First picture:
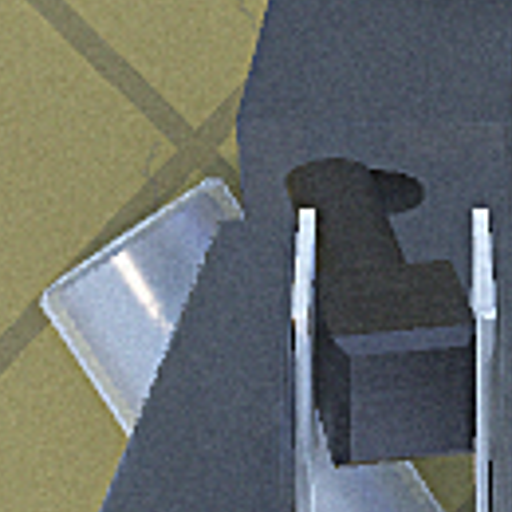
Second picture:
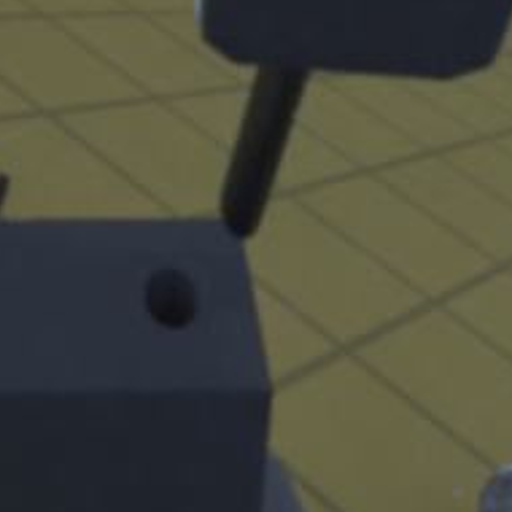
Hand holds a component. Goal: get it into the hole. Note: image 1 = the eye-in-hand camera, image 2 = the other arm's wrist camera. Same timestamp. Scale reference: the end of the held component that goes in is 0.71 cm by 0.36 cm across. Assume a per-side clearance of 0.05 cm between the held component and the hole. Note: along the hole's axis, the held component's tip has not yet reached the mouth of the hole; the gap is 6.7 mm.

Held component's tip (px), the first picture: [327, 178]
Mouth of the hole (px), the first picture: [379, 192]
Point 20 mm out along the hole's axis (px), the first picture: [357, 334]
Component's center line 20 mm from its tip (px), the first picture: [369, 293]
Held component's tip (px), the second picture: [240, 206]
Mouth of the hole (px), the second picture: [171, 297]
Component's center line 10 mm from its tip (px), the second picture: [267, 120]
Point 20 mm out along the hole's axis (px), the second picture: [179, 81]
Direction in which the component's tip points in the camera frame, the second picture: [-0.12, 0.69, 0.72]
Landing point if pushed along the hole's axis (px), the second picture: [235, 272]
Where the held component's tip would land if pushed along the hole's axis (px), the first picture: [336, 135]
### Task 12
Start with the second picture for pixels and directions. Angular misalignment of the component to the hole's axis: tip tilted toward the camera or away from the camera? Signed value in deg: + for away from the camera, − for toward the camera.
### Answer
14.2
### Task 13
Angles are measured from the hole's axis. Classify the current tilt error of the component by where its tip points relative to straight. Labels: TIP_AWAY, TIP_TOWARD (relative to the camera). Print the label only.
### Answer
TIP_AWAY
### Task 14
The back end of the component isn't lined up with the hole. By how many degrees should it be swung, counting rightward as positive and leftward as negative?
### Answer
-8.5°
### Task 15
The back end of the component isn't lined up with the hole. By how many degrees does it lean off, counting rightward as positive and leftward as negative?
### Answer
+8.5°
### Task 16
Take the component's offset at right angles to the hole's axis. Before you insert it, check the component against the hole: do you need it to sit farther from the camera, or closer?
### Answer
Closer
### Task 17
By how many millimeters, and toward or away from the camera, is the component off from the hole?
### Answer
4.0 mm away from the camera.
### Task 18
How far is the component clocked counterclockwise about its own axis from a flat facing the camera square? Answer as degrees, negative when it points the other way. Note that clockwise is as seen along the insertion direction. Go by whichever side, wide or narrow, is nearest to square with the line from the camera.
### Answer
14.6
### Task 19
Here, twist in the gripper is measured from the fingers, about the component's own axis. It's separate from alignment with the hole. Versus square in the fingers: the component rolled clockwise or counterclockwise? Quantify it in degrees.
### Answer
0.3° counterclockwise
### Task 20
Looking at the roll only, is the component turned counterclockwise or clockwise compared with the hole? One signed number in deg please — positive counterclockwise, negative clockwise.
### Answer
-2.5
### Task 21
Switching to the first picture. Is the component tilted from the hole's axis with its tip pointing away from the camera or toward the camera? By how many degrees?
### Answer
9.8° away
